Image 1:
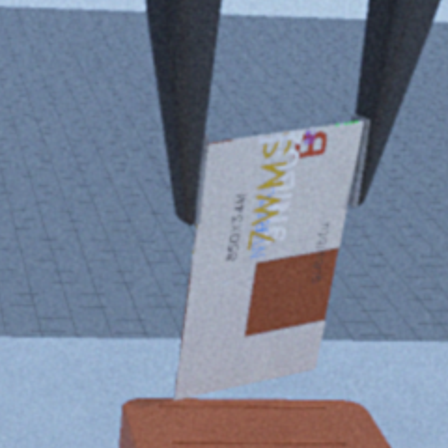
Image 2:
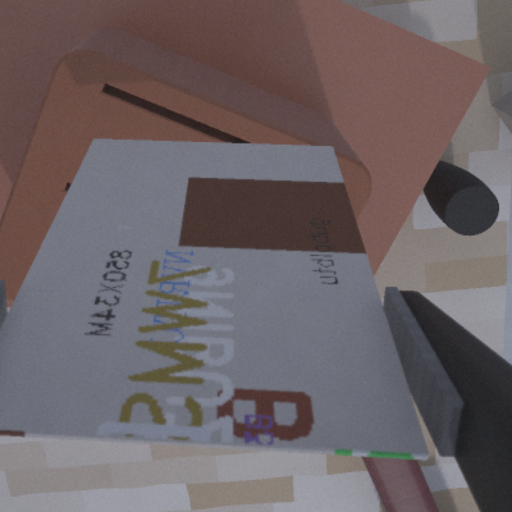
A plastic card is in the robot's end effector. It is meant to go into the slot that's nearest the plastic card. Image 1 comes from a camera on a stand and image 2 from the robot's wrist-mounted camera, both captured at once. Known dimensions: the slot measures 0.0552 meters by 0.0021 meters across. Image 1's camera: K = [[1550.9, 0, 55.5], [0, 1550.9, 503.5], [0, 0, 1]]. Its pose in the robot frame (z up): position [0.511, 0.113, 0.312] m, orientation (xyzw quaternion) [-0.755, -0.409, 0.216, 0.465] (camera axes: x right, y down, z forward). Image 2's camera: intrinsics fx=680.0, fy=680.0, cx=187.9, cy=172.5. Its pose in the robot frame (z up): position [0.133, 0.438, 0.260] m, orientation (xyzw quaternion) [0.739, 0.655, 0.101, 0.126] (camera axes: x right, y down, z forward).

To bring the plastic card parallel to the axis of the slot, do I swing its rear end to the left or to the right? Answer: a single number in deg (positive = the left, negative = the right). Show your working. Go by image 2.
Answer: Tip at (212, 143)
50 mm back along its center line: (201, 266)
If it were straight, that would be at (217, 232)
The difference has a component of 18.5 px to the left
At about 6.3 px/mm, that's 18.5 / 6.3 = 2.9 mm
Its rear end leans asin(2.9 / 50) = 3° that way, so its tip points to the right
So: -3
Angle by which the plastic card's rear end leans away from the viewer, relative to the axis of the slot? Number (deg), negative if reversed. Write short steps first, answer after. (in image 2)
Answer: If it were straight, the plastic card would be seen about 16° from end-on
It's seen about 23° from end-on
Its rear end leans 23 - 16 = 7° away from the viewer, so its tip points toward the viewer
So: +7
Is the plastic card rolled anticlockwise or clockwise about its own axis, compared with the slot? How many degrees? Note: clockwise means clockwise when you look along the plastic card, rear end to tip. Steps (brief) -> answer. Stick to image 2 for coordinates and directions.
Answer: Across its tip, its midline runs from (100, 140) to (326, 147)
Matched to the slot, that would run from (106, 101) to (314, 185)
So it's rolled about 22° anticlockwise
So: anticlockwise, 22 deg
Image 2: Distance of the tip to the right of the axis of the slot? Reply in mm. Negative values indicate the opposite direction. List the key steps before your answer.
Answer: Tip at (212, 143), slot at (211, 132)
Gap along the axis ≈ 8.2 mm
Pushed straight in, it lands at (211, 134)
Its miss has a component of 0.5 px to the left
Scale that way ≈ 4.21 px/mm
Offset = 0.5 / 4.21 = 0.1 mm
So: -0.1
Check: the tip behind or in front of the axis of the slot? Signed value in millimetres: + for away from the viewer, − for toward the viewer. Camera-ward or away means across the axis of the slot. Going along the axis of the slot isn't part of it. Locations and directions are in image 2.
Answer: +0.6
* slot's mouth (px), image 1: (242, 406)
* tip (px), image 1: (245, 384)
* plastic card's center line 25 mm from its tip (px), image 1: (257, 316)
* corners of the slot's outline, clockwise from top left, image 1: (158, 404), (323, 405), (324, 408), (159, 406)
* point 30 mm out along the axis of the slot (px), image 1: (252, 320)
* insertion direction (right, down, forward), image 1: [-0.05, 0.88, 0.47]
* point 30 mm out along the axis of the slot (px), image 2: (214, 171)
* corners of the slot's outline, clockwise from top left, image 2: (105, 83), (317, 170), (313, 178), (102, 92)
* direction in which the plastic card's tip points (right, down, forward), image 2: [0.07, -0.43, 0.90]
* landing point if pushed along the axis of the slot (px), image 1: (243, 407)
